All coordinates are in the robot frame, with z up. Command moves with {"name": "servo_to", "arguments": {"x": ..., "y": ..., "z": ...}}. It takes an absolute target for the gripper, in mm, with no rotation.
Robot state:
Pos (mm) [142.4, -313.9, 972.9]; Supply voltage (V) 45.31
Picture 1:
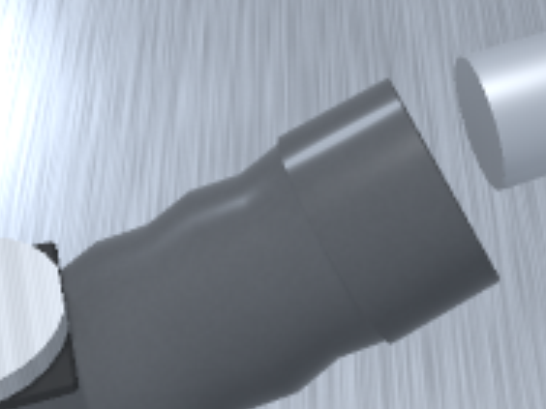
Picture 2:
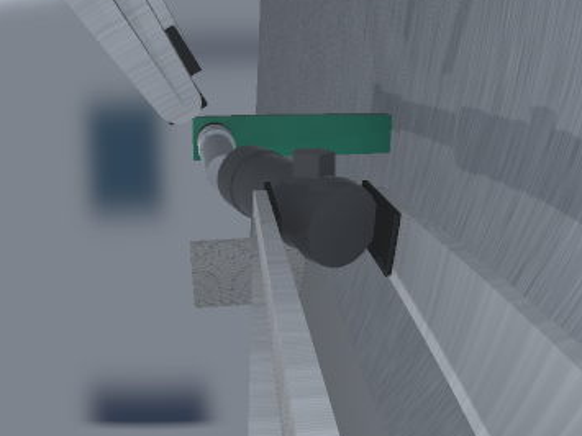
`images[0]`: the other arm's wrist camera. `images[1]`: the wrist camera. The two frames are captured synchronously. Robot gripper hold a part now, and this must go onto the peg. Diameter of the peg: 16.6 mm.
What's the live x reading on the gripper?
142.4

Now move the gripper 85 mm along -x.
{"name": "servo_to", "arguments": {"x": 57.4, "y": -313.9, "z": 972.9}}
